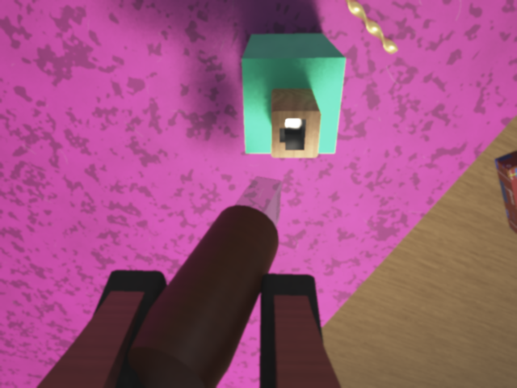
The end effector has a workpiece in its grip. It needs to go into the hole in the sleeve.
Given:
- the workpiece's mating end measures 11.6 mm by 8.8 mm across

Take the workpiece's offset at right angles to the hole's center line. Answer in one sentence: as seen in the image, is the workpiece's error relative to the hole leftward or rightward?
Its error is leftward.
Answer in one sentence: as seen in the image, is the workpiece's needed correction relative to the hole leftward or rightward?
Its needed correction is rightward.
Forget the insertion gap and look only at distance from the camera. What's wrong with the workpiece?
Too close to the camera.
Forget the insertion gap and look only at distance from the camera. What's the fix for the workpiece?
Move it away from the camera.
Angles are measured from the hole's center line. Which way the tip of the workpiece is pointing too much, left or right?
It points too much to the right.
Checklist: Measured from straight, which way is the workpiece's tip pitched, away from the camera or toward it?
The tip is pitched 2° away from the camera.
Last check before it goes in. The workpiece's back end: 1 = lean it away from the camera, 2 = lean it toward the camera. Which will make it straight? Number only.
1
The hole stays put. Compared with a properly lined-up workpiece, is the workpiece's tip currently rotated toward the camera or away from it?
The tip is rotated 2° away from the camera.
